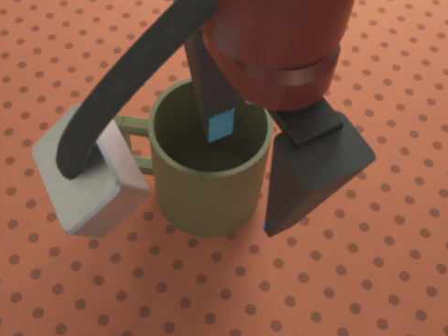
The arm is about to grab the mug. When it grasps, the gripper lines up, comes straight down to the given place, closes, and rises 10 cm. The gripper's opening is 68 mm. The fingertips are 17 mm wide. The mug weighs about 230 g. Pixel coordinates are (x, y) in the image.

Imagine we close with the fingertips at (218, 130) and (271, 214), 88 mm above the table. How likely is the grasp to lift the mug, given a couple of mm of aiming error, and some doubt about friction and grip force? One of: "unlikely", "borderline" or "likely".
borderline
